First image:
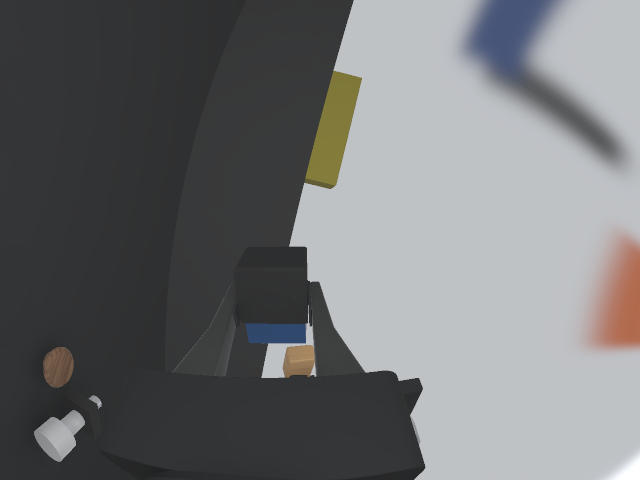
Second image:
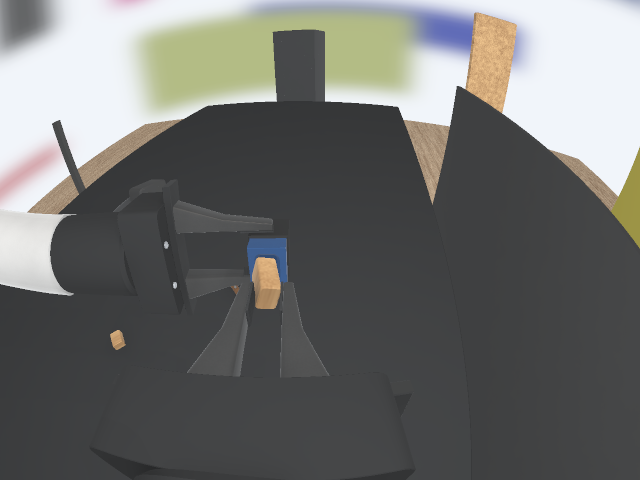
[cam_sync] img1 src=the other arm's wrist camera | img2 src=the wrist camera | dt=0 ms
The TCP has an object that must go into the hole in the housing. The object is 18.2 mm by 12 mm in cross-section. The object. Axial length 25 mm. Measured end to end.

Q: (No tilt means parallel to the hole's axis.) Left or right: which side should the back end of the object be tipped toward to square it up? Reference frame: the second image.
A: Left
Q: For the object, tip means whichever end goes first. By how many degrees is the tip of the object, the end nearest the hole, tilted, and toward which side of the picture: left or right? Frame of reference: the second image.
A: 13° to the left
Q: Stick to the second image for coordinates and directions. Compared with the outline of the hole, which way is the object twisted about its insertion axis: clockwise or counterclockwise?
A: It's twisted clockwise.
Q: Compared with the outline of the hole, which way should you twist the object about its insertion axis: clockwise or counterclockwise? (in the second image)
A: Twist it counterclockwise.
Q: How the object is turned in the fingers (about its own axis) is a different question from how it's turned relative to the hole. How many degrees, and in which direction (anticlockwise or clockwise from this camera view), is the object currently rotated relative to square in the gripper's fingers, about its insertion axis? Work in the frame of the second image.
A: 17°, clockwise
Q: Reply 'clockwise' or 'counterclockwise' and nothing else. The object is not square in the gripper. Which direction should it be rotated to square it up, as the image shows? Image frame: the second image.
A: counterclockwise
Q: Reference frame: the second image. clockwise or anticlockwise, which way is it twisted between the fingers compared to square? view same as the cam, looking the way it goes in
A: clockwise
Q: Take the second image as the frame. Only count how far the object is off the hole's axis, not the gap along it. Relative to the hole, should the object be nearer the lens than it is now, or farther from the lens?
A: Farther
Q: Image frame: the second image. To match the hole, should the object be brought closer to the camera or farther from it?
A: Farther
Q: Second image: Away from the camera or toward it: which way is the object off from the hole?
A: toward
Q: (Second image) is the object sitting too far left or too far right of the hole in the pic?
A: too far left
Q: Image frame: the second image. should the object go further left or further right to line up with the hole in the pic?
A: further right
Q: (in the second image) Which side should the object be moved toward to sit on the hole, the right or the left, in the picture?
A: right
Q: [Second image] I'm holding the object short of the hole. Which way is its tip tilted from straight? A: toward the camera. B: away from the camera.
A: A
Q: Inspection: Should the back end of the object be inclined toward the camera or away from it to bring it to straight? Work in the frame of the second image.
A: The back end should be inclined 9° toward the camera.
